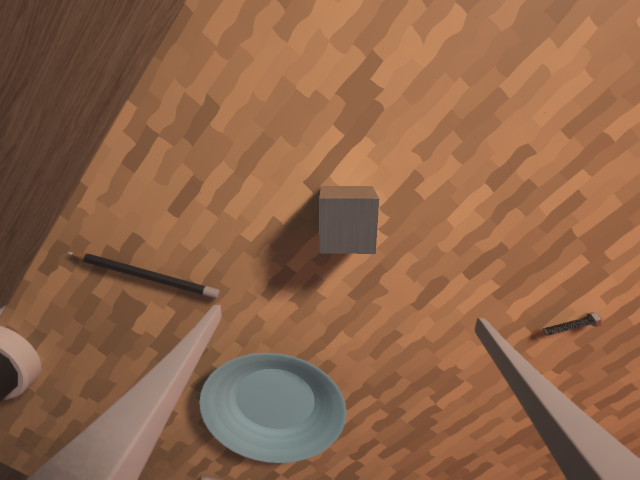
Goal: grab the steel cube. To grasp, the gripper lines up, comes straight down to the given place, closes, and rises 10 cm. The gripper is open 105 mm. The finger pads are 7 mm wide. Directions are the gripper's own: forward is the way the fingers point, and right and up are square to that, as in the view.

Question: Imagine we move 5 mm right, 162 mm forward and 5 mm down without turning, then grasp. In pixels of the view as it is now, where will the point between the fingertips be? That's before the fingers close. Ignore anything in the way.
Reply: [345, 215]

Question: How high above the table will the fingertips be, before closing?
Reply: 9 mm

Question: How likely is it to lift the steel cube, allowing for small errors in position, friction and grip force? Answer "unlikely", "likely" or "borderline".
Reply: likely
